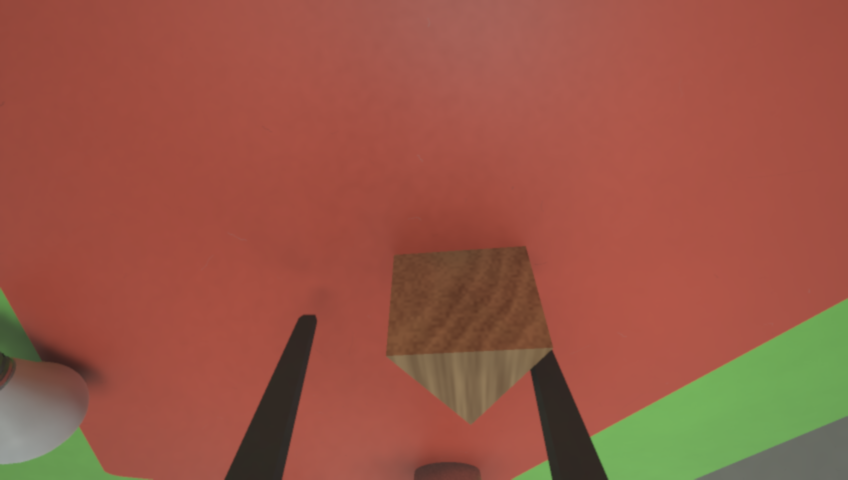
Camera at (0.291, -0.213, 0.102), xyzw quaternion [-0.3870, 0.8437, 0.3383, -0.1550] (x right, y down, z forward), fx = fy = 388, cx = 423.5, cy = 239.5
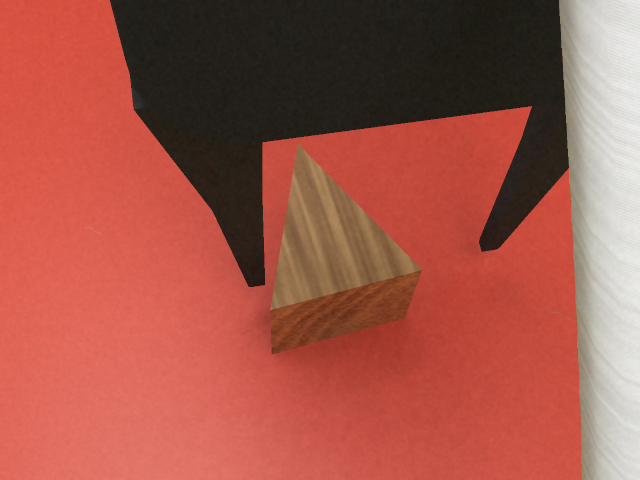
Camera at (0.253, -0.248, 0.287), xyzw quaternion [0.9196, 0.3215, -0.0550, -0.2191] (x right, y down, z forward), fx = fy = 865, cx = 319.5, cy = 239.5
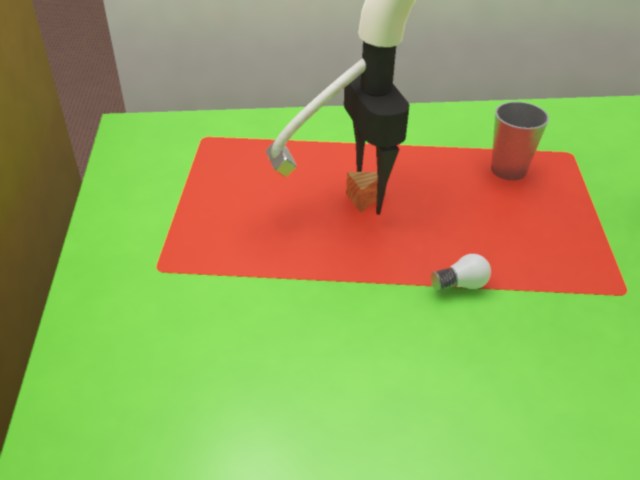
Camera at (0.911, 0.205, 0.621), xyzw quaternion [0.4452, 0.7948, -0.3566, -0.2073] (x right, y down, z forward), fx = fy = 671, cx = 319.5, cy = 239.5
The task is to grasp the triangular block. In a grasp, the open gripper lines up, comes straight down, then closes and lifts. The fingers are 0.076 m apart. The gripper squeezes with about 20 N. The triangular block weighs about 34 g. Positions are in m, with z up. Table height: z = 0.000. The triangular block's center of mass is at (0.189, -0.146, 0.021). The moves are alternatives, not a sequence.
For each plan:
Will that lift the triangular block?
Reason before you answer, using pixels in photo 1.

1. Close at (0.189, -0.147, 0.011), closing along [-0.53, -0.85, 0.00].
Open fingertips: (369, 311) and (567, 292)
Their height above the table: 0.011 m
Way in: clear.
The fingers overlap it by 0.031 m from their tips.
Width at the pads: 0.036 m
Once gripped, the pads press on it about 25° from head-on.
Weight: about 34 g
Center of mass: (464, 326), 0.001 m horizontally from the middle of where it's gripped
The pads can hold that.
Answer: Yes

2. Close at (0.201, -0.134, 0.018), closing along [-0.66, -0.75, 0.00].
Open fingertips: (316, 317) and (521, 319)
Their height above the table: 0.018 m
Way in: clear.
The fingers overlap it by 0.024 m from their tips.
Width at the pads: 0.036 m
Once gripped, the pads press on it about 25° from head-on.
Weight: about 34 g
Center of mass: (464, 326), 0.001 m horizontally from the middle of where it's gripped
The pads can hold that.
Answer: Yes

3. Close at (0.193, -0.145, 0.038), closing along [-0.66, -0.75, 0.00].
Open fingertips: (344, 364) and (574, 366)
Their height above the table: 0.038 m
Way in: clear.
The fingers overlap it by 0.004 m from their tips.
Width at the pads: 0.037 m
Once gripped, the pads press on it about 25° from head-on.
Weight: about 34 g
Center of mass: (464, 326), 0.003 m horizontally from the middle of where it's gripped
The pads can hold that.
Answer: Yes

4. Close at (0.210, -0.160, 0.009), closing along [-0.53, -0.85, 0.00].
Open fingertips: (352, 266) and (573, 242)
Their height above the table: 0.009 m
Way in: clear.
Between the pads: nothing. They close 0.003 m to the side of it.
Answer: No

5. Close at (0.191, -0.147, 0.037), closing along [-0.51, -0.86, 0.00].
Open fingertips: (358, 372) and (587, 352)
Their height above the table: 0.037 m
Way in: clear.
The fingers overlap it by 0.005 m from their tips.
Width at the pads: 0.036 m
Once gripped, the pads press on it about 25° from head-on.
Weight: about 34 g
Center of mass: (464, 326), 0.003 m horizontally from the middle of where it's gripped
The pads can hold that.
Answer: Yes
